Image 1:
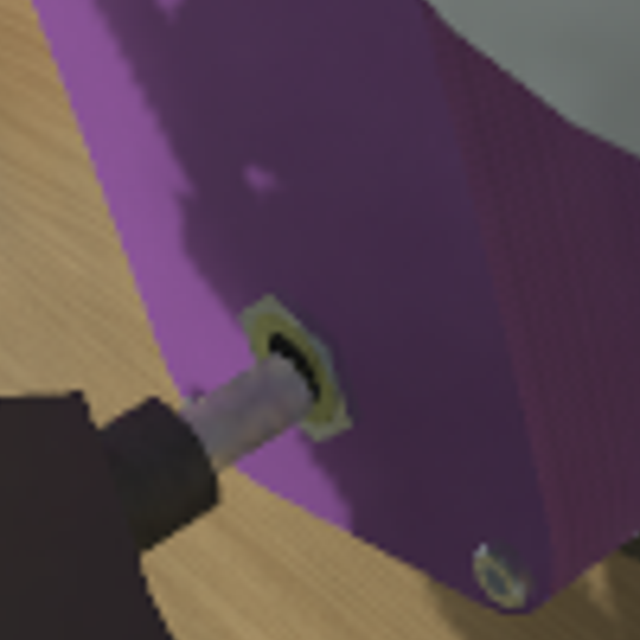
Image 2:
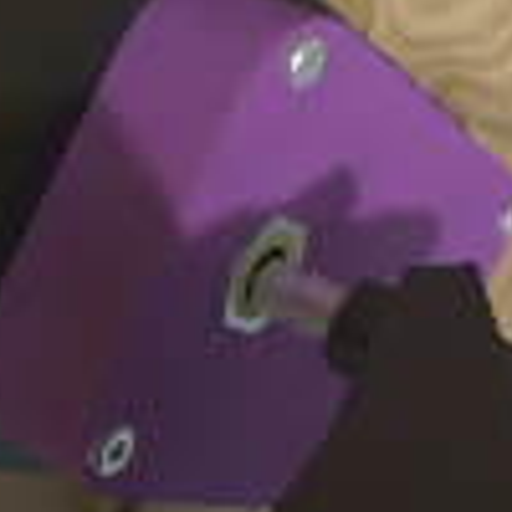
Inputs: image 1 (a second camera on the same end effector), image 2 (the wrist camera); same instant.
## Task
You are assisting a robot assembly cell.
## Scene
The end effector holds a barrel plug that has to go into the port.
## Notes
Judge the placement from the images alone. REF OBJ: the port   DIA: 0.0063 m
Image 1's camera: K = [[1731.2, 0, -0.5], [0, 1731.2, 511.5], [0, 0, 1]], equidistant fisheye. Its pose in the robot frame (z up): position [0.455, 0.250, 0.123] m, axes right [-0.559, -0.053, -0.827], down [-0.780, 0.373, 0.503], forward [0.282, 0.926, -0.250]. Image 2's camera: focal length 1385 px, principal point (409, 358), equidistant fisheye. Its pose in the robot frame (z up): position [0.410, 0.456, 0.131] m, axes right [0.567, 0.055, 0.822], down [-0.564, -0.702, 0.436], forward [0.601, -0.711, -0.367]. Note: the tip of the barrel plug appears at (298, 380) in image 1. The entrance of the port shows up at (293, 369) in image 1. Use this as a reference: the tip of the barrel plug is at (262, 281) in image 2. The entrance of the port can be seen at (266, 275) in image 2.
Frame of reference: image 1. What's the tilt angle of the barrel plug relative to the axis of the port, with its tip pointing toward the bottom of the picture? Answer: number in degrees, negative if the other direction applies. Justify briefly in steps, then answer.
Tip at (298, 380)
10 mm back along its center line: (193, 446)
If it were straight, that would be at (194, 444)
The difference has a component of 0.5 px toward the bottom of the picture
At about 13.51 px/mm, that's 0.5 / 13.51 = 0.0 mm
Its rear end leans asin(0.0 / 10) = 0° that way
So: 0

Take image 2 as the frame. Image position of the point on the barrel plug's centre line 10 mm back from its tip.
(345, 321)

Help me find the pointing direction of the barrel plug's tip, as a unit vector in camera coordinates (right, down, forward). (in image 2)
[-0.83, -0.40, 0.39]

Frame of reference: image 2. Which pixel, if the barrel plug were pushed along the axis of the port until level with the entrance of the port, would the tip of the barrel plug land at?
(260, 280)

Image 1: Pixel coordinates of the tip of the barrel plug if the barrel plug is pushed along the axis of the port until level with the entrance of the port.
(300, 378)

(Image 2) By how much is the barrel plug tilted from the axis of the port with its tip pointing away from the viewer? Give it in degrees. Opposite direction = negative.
2
